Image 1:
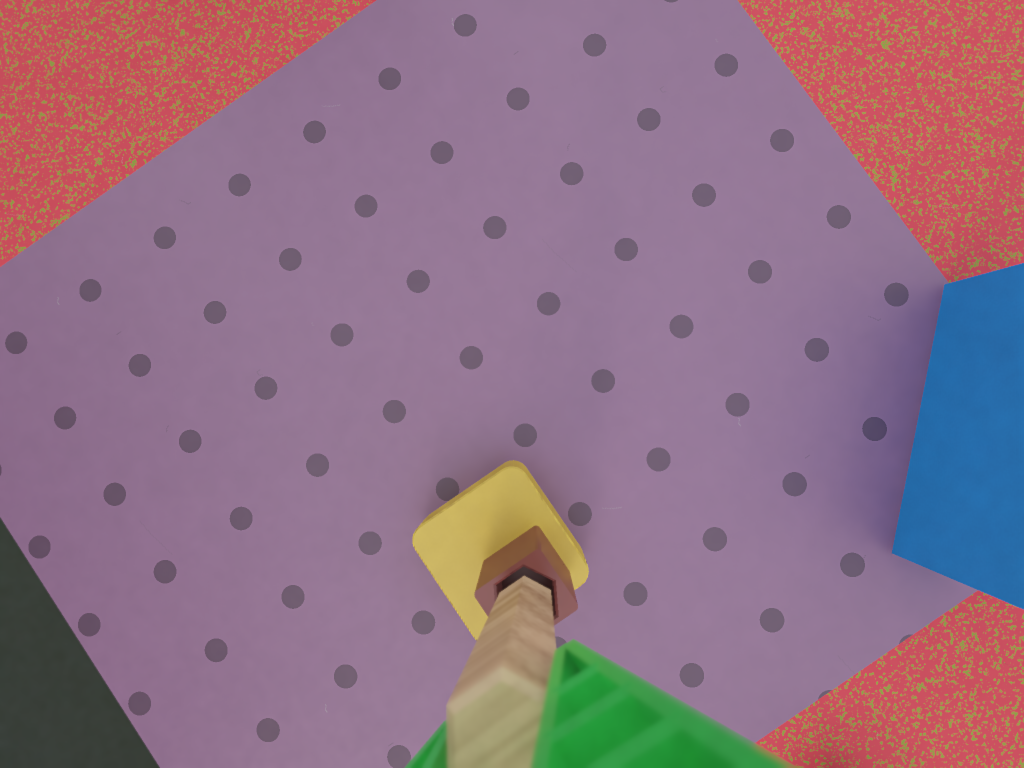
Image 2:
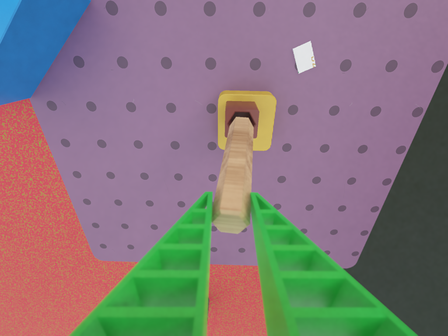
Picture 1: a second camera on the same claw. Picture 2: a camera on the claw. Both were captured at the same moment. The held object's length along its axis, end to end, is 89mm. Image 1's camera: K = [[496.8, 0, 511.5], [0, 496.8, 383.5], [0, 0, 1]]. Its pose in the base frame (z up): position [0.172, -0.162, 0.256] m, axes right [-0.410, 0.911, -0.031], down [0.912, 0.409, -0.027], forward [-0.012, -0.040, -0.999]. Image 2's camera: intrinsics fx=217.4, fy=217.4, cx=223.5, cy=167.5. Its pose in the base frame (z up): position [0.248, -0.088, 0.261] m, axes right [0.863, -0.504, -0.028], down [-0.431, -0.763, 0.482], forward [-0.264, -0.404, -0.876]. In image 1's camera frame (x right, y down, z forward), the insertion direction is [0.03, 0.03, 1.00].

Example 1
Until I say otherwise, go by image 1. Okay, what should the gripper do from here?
Swing the held object's back end 12° away from the camera, pivoting on its tip. Then slide it straight in.
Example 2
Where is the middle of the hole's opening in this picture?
[526, 600]
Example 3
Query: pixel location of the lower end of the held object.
[526, 606]
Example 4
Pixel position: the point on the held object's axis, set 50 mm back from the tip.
[518, 655]
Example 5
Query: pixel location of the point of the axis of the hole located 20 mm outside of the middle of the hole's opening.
[525, 630]
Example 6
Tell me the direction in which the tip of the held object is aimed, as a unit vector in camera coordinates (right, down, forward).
[0.06, 0.23, 0.97]
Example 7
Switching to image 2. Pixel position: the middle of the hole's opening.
[241, 124]
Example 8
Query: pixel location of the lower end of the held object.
[241, 126]
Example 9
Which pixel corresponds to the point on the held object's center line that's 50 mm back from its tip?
[236, 168]
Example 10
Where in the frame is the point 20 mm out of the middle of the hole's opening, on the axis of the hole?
[242, 133]
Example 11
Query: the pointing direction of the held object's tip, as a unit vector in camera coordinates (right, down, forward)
[0.12, -0.63, 0.77]
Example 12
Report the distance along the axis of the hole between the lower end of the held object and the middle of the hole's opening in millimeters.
4.5 mm
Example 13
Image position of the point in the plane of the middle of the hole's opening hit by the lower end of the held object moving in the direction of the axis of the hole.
[241, 124]
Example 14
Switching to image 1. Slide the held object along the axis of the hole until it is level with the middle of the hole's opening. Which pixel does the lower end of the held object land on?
[526, 600]
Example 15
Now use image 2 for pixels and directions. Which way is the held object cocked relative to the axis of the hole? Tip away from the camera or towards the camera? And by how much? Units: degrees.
towards, 10°
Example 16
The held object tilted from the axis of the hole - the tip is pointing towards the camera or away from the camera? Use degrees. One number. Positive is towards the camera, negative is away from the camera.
+10
